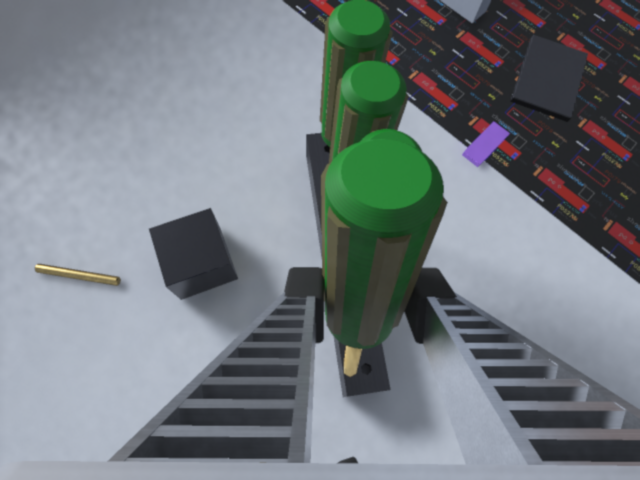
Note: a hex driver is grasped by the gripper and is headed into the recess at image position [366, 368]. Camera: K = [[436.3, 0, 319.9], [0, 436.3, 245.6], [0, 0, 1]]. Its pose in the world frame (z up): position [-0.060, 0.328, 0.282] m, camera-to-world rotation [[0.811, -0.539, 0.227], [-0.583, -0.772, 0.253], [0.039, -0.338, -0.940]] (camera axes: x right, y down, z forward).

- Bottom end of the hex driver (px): (349, 370)
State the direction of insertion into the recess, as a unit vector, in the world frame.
[0.00, 0.00, -1.00]
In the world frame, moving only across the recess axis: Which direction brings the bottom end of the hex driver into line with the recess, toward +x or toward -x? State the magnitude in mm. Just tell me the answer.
13 mm +x
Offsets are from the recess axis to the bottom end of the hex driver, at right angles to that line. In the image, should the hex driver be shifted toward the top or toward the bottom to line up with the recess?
Toward the top
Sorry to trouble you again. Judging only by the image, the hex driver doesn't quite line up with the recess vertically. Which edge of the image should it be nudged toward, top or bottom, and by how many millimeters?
Top, 4 mm
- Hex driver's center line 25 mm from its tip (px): (352, 354)
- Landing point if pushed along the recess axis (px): (341, 375)
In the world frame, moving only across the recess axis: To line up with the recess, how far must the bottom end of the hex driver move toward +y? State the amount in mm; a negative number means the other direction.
-5
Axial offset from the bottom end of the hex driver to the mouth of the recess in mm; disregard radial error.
Hard to tell from nearly end-on: roughly 24 to 51 mm. A look from the side would settle it.
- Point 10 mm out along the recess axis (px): (368, 367)
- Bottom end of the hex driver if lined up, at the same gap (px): (379, 362)
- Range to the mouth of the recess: 25.8 cm
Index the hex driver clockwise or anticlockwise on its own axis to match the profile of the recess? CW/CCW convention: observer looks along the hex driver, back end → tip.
Anticlockwise
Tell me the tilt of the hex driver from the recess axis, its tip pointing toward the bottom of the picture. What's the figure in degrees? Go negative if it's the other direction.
11
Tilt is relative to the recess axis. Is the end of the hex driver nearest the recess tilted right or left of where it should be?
right
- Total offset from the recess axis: 14 mm
